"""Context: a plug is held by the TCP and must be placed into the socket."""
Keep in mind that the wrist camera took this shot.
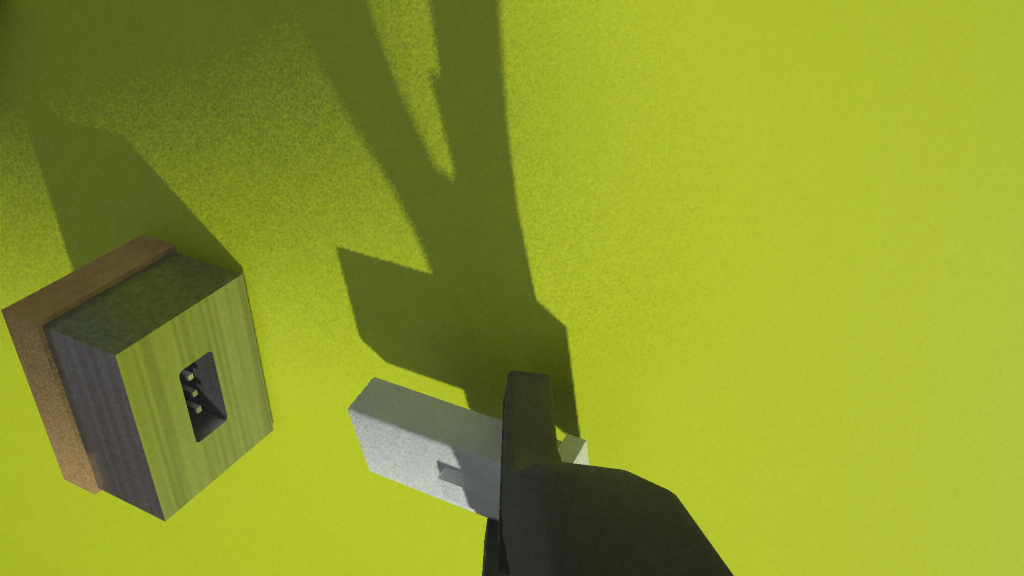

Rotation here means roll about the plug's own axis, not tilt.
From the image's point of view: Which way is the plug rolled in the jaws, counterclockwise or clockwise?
counterclockwise

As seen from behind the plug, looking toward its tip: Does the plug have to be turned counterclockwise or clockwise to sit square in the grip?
clockwise

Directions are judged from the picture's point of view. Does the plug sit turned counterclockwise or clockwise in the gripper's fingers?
counterclockwise

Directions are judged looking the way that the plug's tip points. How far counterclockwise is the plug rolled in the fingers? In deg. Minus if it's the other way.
30
